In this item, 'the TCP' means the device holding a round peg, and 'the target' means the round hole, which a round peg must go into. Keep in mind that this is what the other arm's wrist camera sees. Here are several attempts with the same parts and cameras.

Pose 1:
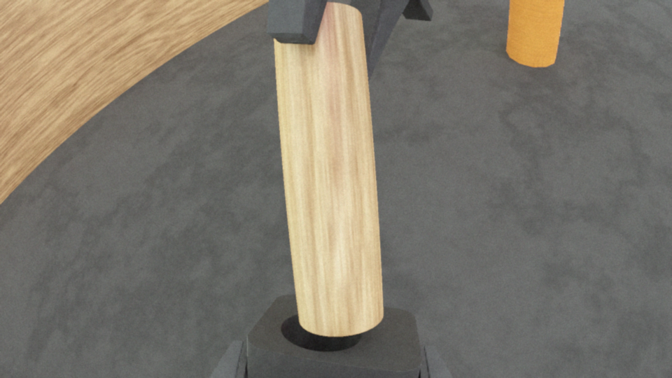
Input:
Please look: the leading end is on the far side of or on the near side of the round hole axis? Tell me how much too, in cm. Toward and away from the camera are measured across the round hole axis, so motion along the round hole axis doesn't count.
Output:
Near side, 0.35 cm
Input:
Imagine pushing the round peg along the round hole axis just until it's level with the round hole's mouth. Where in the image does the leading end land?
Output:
[338, 337]
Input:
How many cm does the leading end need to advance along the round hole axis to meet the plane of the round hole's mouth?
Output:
0.74 cm

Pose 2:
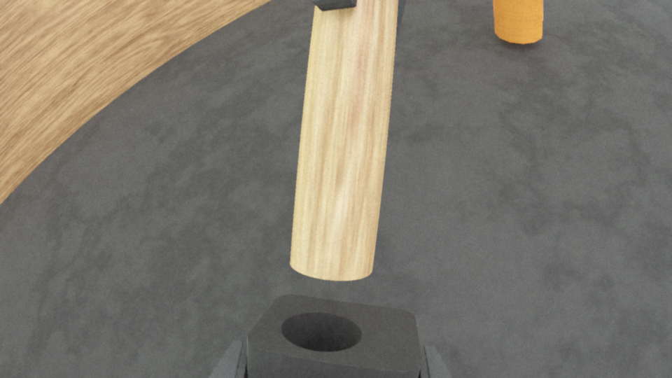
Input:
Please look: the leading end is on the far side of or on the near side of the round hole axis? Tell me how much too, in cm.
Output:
Far side, 0.32 cm
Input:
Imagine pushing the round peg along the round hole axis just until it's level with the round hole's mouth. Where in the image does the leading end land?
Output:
[325, 325]
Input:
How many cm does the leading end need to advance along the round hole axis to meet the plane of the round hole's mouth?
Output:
2.05 cm

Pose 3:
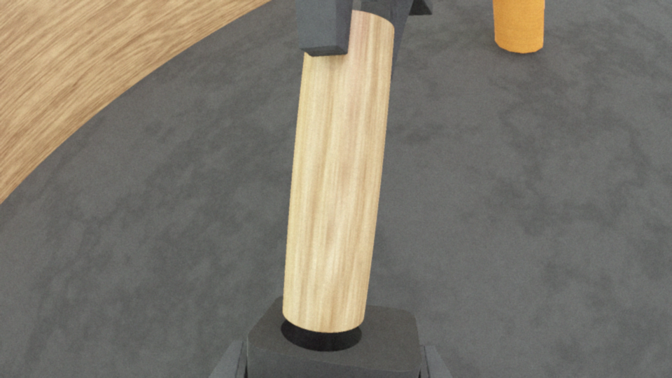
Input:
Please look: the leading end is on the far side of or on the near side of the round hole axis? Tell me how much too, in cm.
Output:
0.00 cm
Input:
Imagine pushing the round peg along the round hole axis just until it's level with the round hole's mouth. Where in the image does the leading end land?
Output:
[321, 330]
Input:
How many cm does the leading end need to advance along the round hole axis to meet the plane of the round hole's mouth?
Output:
0.63 cm

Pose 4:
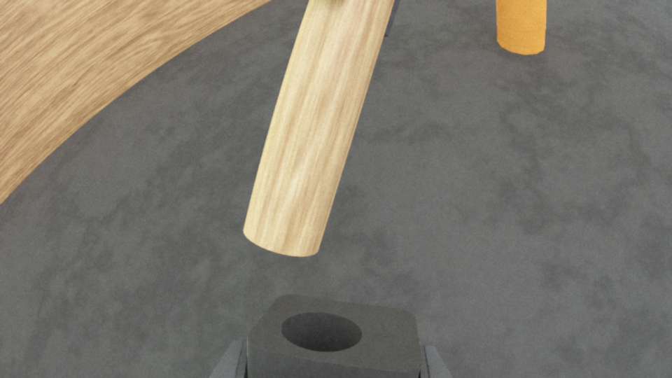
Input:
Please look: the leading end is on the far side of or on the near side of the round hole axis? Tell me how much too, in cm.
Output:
Far side, 1.07 cm
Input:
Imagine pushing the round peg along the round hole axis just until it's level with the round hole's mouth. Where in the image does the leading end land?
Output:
[277, 311]
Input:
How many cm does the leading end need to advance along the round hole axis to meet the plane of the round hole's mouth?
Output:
2.56 cm

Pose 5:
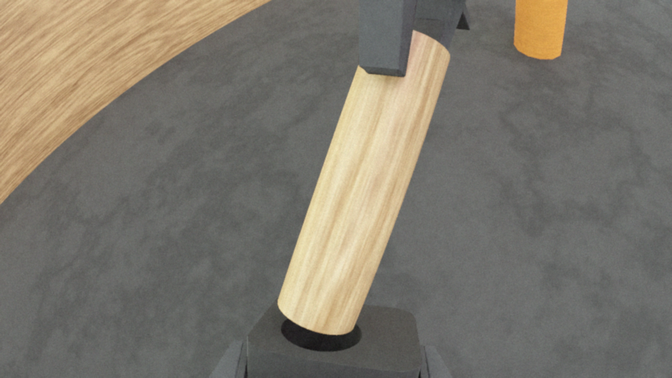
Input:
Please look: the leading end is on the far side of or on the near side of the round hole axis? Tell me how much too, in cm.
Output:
Far side, 0.11 cm
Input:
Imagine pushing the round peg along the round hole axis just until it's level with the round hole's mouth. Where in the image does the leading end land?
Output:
[314, 328]
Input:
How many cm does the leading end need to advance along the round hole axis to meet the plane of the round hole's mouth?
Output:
0.55 cm

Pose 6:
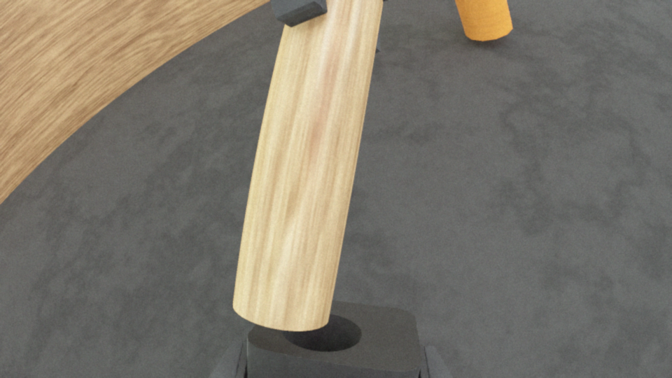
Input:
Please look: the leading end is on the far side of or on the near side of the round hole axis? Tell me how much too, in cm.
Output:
Near side, 1.55 cm
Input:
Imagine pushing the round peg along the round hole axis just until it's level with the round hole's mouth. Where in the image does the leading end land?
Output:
[278, 353]
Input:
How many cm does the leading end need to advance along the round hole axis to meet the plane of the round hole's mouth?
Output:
1.33 cm
